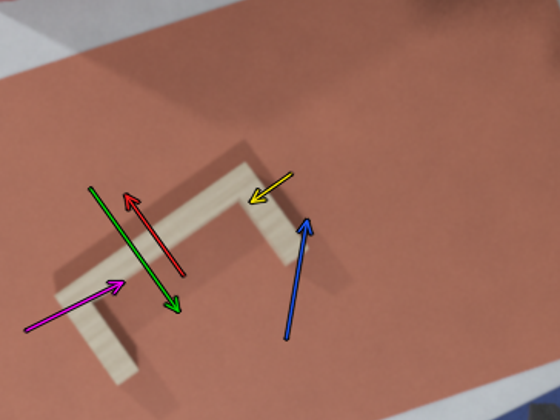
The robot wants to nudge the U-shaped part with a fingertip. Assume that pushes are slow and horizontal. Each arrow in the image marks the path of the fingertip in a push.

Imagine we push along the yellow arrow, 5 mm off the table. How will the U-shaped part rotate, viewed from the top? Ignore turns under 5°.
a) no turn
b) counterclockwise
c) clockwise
a
